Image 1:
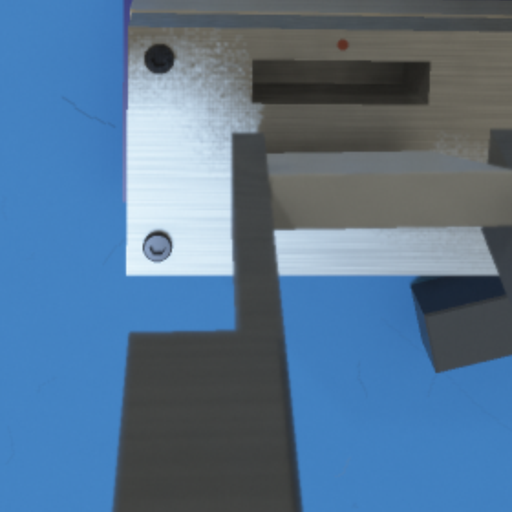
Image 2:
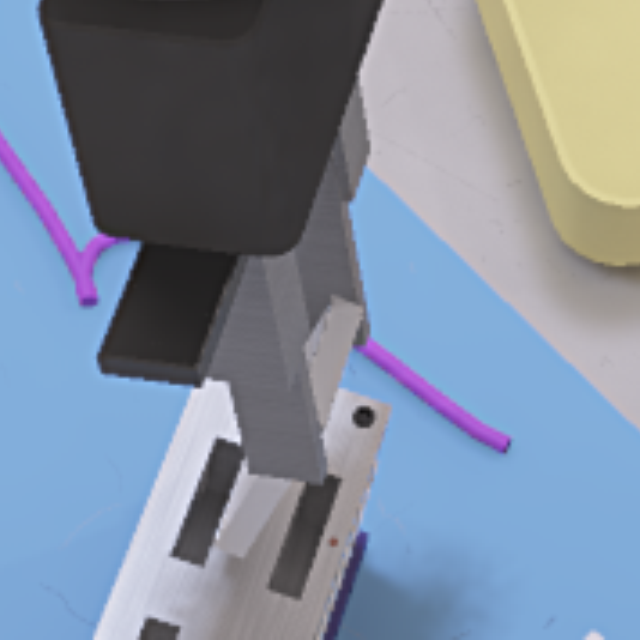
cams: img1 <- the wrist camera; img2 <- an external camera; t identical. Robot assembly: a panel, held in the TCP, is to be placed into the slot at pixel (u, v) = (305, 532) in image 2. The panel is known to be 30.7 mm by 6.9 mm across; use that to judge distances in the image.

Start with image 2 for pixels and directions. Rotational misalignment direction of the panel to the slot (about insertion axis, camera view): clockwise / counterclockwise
counterclockwise

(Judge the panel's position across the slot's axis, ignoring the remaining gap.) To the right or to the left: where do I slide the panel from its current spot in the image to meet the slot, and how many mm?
To the right, 14.5 mm

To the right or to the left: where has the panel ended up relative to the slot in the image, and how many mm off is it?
To the left, 14.5 mm

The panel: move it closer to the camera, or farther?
Closer

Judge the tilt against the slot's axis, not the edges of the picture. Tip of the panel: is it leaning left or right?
Left.

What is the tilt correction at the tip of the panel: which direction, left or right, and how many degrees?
Right, 10°

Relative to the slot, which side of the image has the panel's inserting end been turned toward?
Left
